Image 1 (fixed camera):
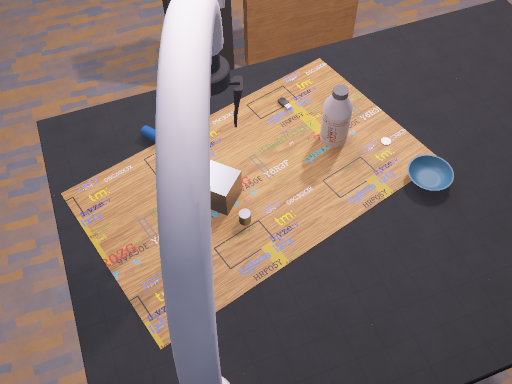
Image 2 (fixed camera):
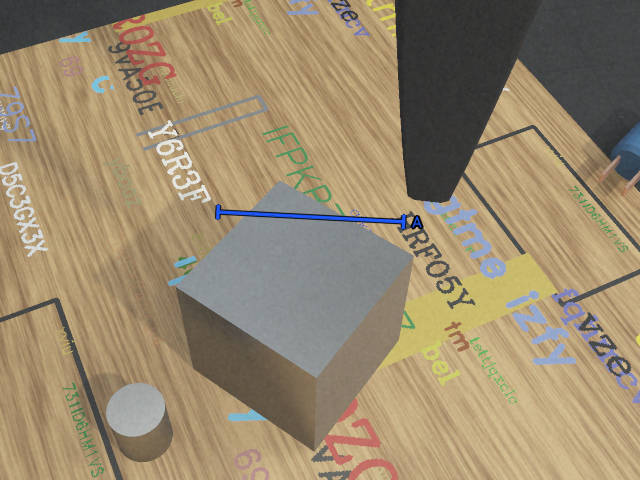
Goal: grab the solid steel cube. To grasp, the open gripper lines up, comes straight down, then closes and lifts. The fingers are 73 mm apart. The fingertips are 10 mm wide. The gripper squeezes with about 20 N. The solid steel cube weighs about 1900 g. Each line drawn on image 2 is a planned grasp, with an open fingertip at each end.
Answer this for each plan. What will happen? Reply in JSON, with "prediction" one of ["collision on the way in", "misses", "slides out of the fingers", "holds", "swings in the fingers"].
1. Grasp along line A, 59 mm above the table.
{"prediction": "slides out of the fingers"}
